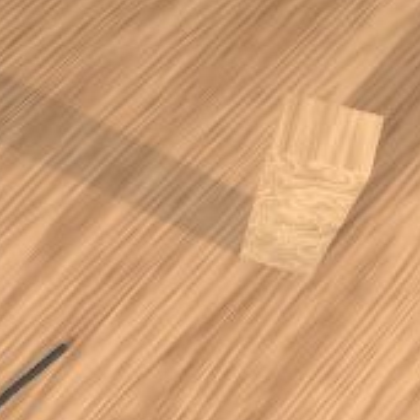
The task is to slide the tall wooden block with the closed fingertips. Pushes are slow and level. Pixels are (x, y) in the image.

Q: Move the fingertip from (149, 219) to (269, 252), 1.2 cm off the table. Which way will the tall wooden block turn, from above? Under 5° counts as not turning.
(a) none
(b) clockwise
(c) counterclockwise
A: c
